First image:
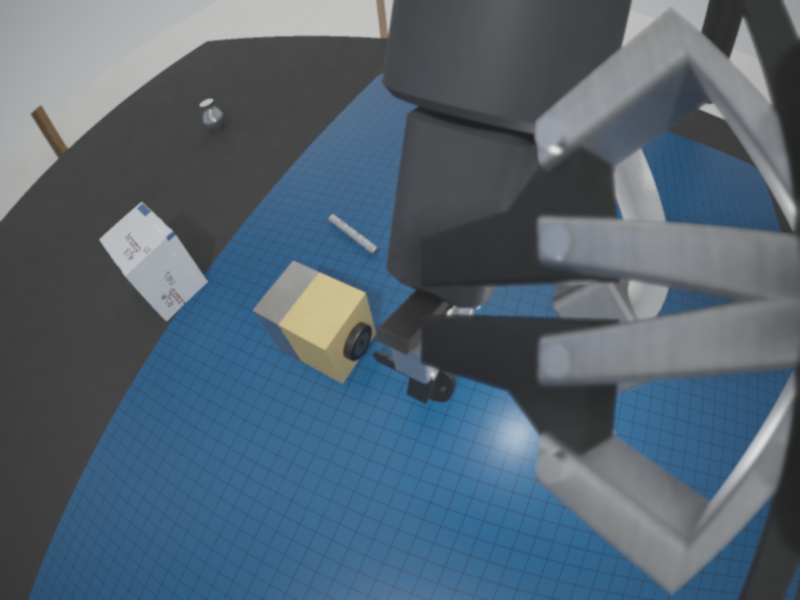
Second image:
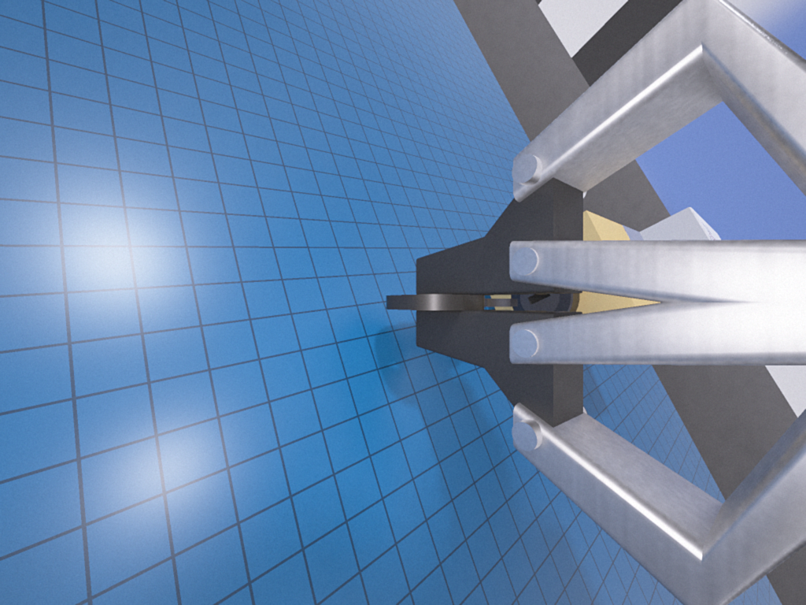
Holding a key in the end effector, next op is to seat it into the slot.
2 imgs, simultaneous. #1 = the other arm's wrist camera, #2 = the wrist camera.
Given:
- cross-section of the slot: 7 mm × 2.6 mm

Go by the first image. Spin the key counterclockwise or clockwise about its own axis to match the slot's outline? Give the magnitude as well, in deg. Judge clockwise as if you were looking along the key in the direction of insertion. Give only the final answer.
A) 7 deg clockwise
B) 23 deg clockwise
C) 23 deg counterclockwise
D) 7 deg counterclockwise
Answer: C

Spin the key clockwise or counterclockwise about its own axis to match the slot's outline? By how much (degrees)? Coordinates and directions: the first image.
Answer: counterclockwise, 23 deg

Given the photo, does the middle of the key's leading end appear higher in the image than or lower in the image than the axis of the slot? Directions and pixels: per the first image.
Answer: lower

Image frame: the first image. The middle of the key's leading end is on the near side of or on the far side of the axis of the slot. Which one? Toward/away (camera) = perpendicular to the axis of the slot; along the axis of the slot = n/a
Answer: far side

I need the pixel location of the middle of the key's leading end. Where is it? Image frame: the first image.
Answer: [374, 353]

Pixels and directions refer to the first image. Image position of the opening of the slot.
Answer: [361, 343]

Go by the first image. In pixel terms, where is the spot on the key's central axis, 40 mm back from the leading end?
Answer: [445, 387]

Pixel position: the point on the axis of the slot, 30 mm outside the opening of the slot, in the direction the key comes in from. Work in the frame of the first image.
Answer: [414, 369]

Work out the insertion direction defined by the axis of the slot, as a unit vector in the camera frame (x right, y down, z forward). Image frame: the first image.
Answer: [-0.87, -0.38, 0.32]

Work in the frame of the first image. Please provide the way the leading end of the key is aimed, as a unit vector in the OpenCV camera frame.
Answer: [-0.87, -0.38, 0.32]

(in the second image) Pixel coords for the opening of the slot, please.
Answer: [538, 296]

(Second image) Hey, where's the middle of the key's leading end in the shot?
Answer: [514, 302]

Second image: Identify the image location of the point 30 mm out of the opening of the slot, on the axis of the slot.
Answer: [475, 295]

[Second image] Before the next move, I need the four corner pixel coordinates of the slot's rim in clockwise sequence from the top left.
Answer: [527, 297], [547, 288], [550, 295], [530, 305]

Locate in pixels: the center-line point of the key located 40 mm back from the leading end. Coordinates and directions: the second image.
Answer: [414, 302]

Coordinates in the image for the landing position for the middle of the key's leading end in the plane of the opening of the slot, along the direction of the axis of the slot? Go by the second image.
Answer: [526, 302]

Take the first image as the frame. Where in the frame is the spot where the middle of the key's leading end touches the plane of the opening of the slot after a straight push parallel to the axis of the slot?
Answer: [363, 348]

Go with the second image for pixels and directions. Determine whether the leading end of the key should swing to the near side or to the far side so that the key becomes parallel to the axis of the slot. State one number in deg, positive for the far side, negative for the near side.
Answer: 0

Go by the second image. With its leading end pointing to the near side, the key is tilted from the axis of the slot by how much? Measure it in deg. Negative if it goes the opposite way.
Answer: 0
